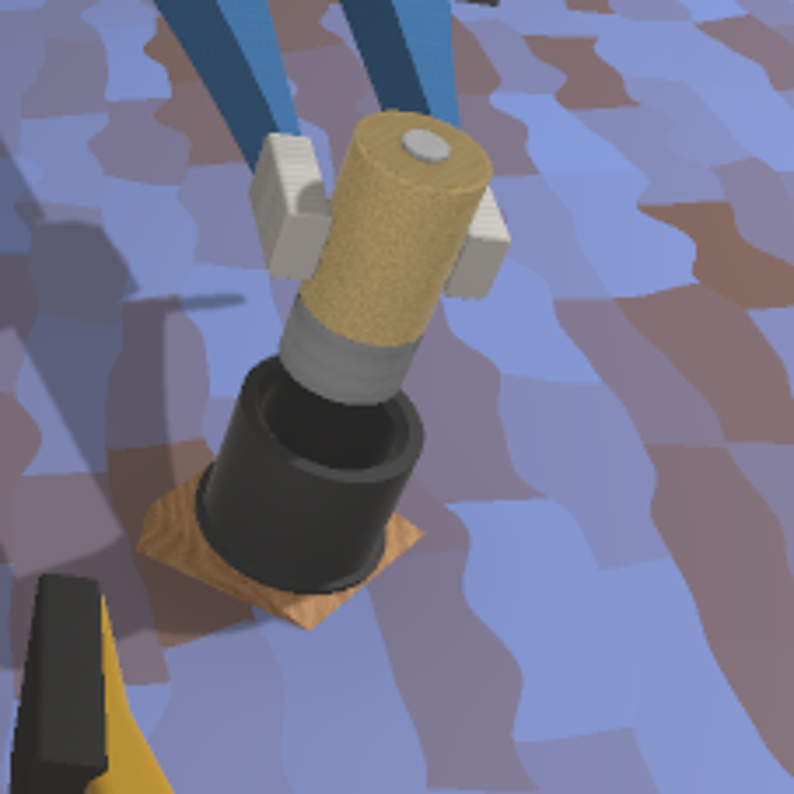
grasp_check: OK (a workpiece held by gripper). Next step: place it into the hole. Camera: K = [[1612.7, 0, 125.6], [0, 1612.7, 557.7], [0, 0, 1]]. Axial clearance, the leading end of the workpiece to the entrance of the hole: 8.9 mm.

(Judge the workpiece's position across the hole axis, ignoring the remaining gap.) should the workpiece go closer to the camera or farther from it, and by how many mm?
closer to the camera, 5 mm

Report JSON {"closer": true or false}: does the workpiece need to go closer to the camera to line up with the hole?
{"closer": true}
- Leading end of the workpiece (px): (340, 363)
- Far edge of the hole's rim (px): (348, 374)
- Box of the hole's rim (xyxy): [265, 367, 399, 463]
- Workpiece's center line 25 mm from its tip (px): (379, 262)
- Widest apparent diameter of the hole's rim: 140 px
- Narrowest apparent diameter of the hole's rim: 88 px
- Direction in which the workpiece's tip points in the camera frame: [-0.21, 0.68, 0.70]
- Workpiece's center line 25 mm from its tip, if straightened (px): (379, 264)
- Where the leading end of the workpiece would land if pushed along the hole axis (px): (327, 395)
